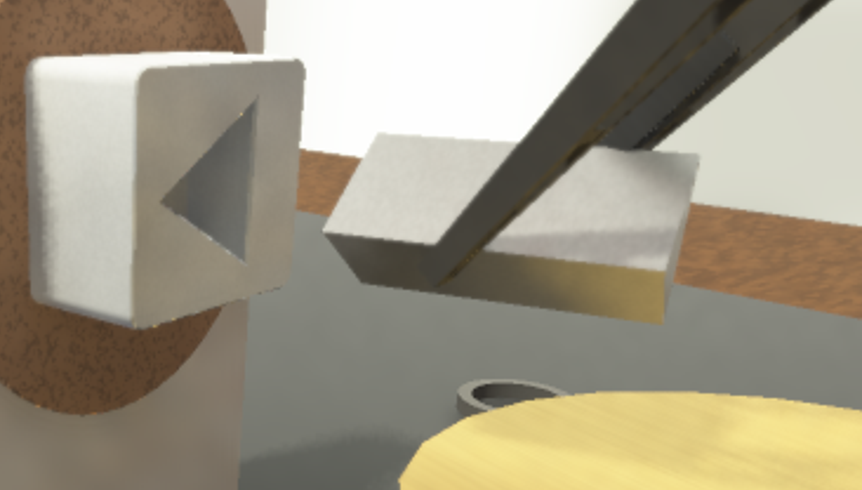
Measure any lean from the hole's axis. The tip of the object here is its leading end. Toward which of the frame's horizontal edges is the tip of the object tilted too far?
Toward the bottom edge
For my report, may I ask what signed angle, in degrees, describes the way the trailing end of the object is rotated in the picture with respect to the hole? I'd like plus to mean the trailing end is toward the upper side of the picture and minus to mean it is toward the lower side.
+2°
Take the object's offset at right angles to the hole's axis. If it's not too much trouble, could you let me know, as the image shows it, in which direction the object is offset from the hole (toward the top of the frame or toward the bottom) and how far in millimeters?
Toward the bottom of the frame, 1 mm
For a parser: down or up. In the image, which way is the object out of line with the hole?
down
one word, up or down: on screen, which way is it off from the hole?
down
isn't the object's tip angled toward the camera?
yes
